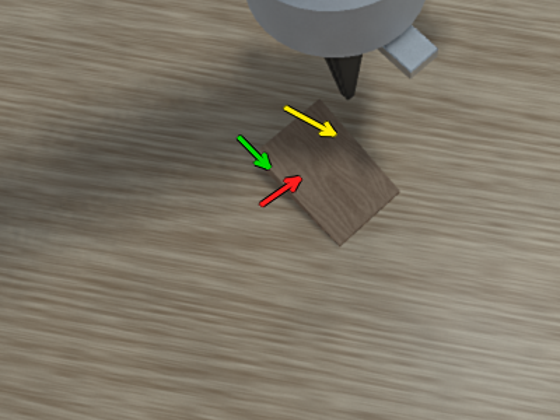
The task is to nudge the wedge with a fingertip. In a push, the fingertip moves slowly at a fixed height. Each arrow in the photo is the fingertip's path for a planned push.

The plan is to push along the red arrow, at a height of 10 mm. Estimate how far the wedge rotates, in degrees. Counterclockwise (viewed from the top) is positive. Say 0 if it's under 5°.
0
